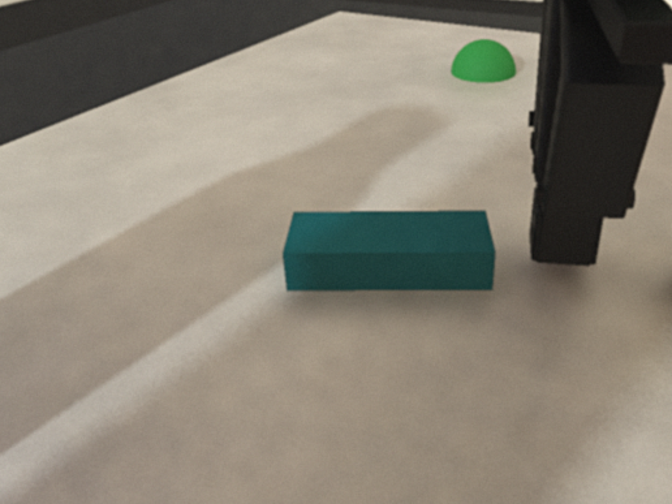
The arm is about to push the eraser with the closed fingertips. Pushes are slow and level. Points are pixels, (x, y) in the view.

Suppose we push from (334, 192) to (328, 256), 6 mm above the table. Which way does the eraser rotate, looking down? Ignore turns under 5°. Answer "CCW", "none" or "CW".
CCW
